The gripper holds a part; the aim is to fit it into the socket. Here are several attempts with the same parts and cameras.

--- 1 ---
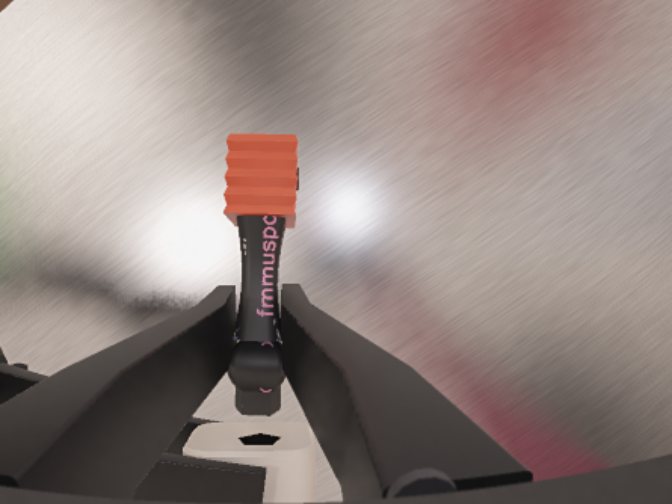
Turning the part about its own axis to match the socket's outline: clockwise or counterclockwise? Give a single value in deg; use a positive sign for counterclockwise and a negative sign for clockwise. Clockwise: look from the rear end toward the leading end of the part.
1
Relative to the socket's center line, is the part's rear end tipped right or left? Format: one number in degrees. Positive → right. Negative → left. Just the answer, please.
3
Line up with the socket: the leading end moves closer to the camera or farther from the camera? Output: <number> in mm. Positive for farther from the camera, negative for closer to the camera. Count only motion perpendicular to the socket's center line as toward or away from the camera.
7
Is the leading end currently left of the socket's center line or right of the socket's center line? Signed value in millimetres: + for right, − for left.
0
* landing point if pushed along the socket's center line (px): (258, 447)
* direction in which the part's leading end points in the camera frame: [-0.03, 1.00, -0.04]

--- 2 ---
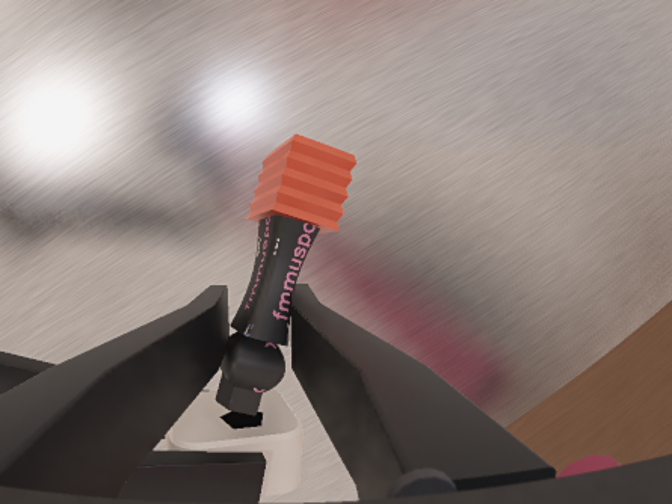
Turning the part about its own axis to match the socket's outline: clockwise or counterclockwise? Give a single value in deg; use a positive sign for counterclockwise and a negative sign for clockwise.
3
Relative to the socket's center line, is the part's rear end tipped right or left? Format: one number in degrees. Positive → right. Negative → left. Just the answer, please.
15
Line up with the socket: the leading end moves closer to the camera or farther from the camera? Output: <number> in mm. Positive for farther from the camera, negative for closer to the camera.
5
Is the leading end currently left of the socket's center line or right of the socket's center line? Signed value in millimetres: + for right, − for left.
-1
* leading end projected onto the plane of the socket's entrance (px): (238, 426)
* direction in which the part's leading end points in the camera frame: [-0.26, 0.96, -0.07]

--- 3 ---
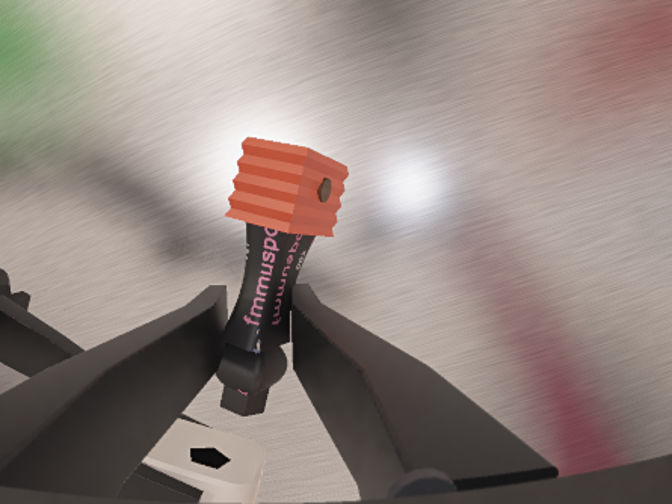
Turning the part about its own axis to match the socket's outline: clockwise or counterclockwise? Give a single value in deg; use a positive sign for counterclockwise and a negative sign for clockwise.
19
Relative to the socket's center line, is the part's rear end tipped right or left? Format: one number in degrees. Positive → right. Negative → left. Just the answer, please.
0
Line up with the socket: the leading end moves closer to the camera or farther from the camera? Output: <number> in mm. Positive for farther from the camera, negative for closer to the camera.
1
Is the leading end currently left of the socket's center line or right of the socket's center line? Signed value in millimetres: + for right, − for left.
6
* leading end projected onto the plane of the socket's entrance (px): (228, 462)
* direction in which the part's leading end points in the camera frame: [-0.23, 0.97, 0.12]

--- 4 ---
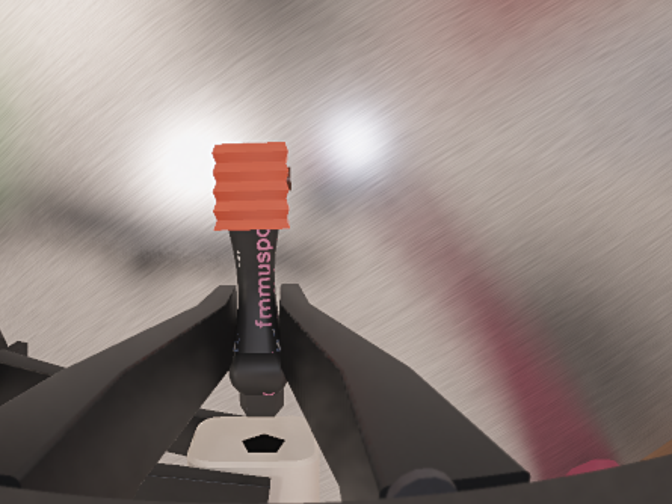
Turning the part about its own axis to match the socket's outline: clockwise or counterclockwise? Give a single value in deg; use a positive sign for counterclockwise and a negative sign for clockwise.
0
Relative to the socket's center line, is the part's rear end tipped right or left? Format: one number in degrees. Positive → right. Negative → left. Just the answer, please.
0
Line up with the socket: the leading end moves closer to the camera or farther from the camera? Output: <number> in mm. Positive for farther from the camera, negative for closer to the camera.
0
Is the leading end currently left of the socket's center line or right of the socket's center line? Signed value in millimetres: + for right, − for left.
0
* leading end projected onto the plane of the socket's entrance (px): (263, 443)
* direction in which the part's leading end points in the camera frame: [0.02, 0.99, 0.14]

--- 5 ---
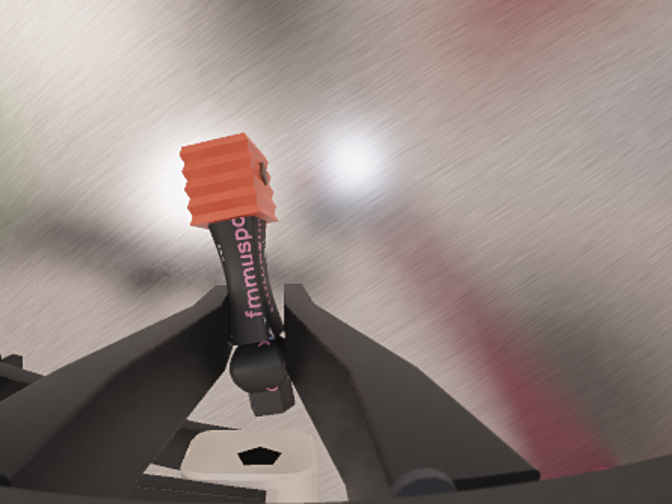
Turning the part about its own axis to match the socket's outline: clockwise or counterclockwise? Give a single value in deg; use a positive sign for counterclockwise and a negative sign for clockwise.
7
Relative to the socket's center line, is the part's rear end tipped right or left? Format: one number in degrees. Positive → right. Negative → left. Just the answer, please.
-8
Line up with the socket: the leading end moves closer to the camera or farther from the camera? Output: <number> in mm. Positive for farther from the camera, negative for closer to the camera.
0
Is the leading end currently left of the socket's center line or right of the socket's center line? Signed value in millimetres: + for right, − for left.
4
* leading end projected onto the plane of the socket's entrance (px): (273, 455)
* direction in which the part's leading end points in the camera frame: [0.18, 0.98, -0.02]

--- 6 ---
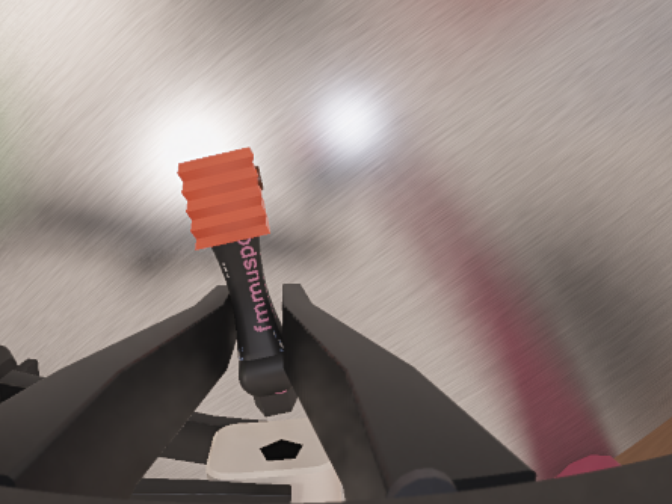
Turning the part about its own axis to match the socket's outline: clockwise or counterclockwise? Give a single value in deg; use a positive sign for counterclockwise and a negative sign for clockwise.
-3
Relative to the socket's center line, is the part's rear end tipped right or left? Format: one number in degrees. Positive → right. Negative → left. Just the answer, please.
-7
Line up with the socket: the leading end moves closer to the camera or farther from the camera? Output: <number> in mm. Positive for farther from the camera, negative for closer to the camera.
-4
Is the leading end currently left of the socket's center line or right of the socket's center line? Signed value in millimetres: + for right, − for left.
0
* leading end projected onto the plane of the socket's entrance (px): (282, 443)
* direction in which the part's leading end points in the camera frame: [0.20, 0.95, 0.23]

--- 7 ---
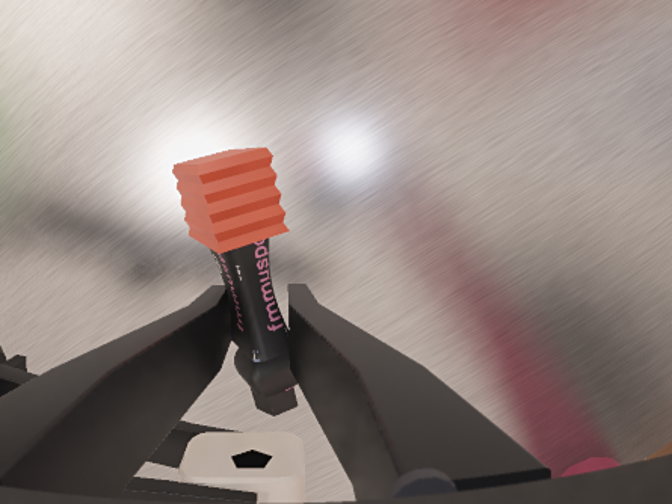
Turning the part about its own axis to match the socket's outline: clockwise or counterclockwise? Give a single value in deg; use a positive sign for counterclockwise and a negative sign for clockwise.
-23
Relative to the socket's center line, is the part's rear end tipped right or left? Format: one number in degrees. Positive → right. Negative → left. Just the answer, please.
-12
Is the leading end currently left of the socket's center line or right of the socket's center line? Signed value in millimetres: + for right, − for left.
9
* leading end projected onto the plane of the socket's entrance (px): (280, 459)
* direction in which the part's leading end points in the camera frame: [0.21, 0.94, 0.28]

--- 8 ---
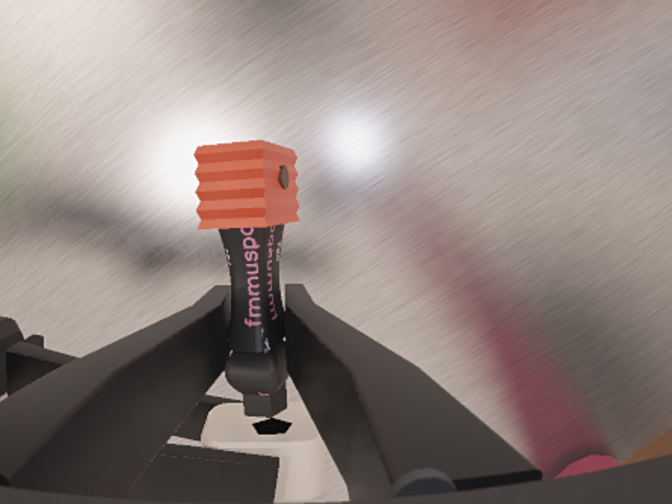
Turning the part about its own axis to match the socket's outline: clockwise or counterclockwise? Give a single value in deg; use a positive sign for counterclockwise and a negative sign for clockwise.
16
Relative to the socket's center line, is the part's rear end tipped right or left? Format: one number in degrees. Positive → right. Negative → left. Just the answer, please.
-1
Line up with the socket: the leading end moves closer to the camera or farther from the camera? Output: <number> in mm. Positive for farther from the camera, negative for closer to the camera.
12
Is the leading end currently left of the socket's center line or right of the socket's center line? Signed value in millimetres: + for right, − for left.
-2
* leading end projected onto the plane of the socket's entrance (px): (265, 444)
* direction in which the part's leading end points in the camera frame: [0.05, 0.99, 0.11]
